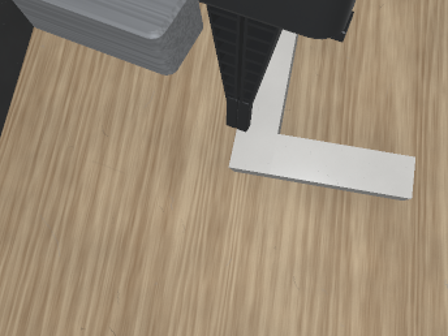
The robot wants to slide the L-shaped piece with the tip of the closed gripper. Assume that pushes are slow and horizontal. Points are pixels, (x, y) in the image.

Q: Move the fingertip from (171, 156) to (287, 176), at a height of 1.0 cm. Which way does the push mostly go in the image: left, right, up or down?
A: right

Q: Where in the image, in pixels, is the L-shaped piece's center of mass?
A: (299, 128)

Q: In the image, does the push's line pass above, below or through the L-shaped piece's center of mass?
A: Below it

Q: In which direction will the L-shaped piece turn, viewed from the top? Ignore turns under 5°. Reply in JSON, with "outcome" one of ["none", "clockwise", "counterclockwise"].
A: {"outcome": "counterclockwise"}
